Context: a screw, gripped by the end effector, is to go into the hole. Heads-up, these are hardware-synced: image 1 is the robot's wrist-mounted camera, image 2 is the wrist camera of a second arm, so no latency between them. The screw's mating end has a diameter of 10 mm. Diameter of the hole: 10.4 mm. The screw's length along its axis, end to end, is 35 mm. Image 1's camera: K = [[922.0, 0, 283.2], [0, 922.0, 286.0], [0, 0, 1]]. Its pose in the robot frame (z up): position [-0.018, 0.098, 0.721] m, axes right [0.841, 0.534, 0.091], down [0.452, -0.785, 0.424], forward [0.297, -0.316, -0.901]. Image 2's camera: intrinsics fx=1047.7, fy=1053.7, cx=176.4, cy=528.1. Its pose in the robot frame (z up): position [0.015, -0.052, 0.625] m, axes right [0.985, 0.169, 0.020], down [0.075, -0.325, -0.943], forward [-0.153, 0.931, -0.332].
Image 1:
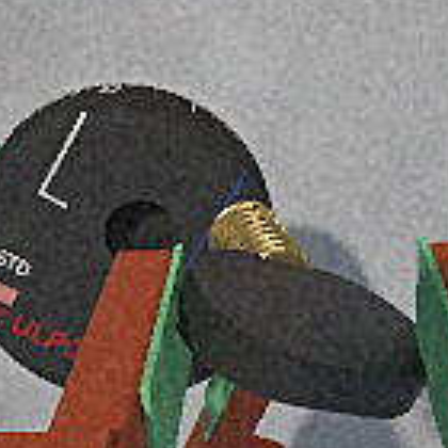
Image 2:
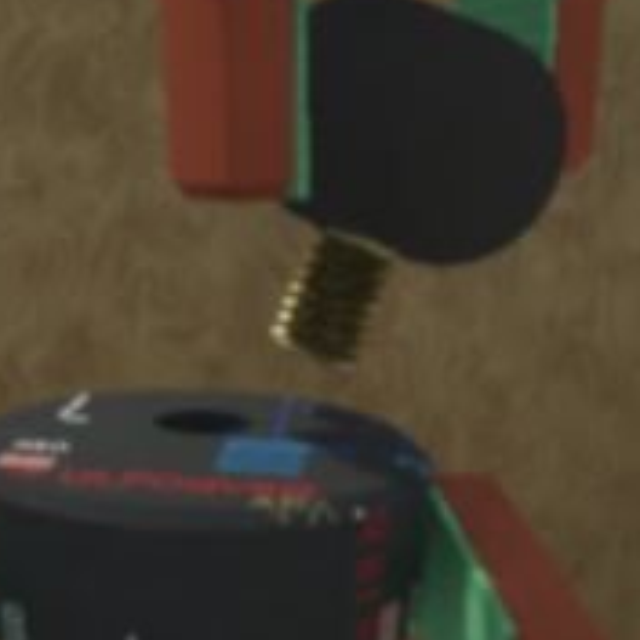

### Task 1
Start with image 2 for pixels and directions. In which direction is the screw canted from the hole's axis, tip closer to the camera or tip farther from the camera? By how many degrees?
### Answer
1° farther
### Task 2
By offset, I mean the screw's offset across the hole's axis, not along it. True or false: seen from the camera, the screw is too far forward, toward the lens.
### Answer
False
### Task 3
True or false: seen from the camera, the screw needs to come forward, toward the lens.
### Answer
True
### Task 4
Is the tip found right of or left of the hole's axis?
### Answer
right
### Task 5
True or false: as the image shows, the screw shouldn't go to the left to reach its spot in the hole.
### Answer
False
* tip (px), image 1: (242, 231)
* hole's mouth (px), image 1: (141, 235)
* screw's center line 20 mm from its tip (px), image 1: (296, 315)
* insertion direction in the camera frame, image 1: [-0.09, -0.43, 0.90]
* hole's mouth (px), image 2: (203, 421)
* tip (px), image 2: (313, 353)
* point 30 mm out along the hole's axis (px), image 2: (212, 105)
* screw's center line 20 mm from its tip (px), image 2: (388, 167)
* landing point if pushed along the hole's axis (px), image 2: (310, 406)
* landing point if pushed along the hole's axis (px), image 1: (240, 215)
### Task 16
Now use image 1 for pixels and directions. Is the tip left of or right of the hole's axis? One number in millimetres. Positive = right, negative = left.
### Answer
+13.8
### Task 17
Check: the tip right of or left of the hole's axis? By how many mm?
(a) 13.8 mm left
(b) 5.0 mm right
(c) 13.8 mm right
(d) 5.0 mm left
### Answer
c
